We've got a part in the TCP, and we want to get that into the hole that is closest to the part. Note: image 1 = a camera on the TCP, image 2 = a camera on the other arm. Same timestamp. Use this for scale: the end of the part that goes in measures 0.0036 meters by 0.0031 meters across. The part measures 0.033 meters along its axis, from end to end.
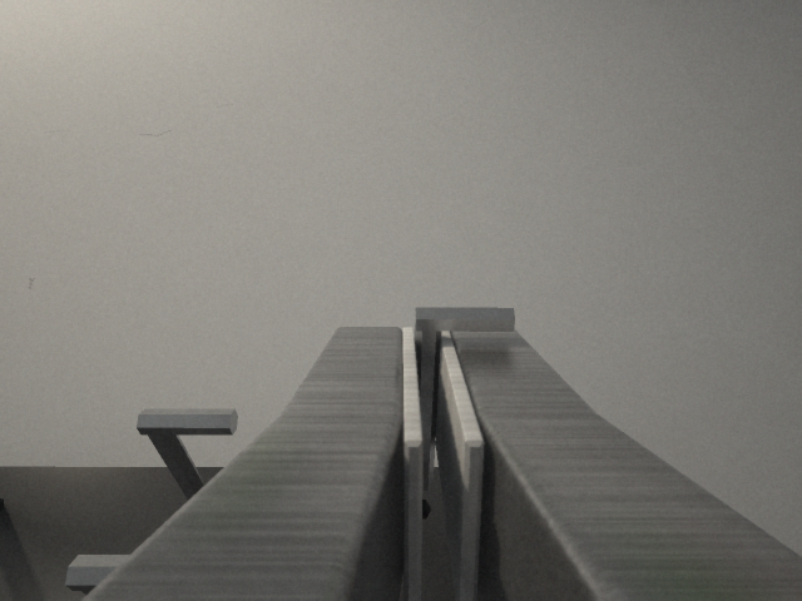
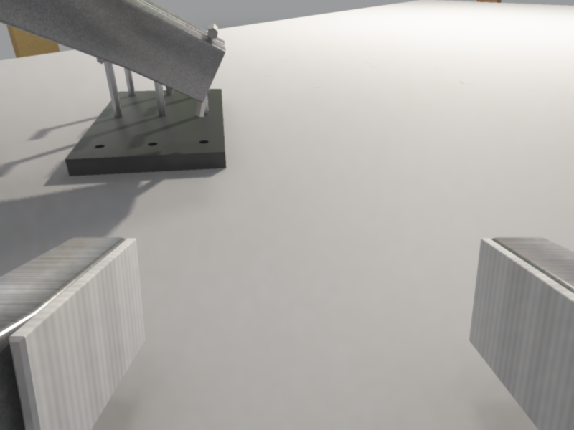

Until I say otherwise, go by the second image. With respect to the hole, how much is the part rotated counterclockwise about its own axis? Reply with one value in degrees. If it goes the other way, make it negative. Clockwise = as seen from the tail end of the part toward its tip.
0
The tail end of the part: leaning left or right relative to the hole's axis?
right
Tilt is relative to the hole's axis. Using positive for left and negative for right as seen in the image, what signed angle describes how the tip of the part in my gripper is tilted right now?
14°
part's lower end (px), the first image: [421, 484]
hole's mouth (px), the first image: [420, 509]
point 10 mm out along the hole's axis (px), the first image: [422, 481]
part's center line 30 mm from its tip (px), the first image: [428, 326]
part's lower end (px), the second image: [199, 115]
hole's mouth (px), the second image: [203, 141]
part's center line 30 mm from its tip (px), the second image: [212, 32]
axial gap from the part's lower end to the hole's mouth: 10.3 mm
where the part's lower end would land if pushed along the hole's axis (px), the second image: [202, 142]
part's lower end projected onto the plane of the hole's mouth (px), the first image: [420, 512]
